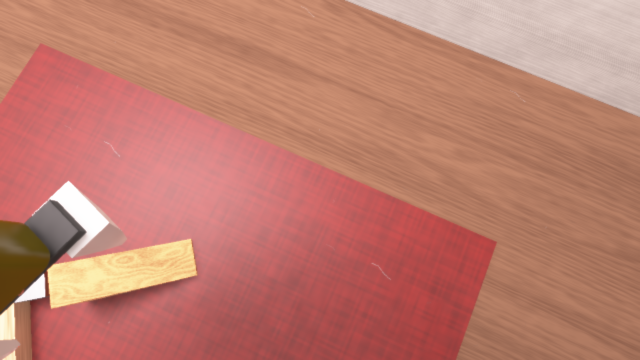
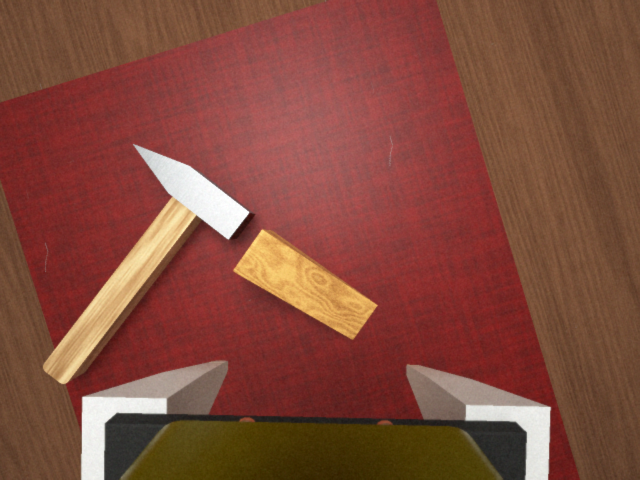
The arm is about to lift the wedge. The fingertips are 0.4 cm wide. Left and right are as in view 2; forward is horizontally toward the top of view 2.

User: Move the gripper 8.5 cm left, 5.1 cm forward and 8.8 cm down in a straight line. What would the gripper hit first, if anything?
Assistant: The wedge
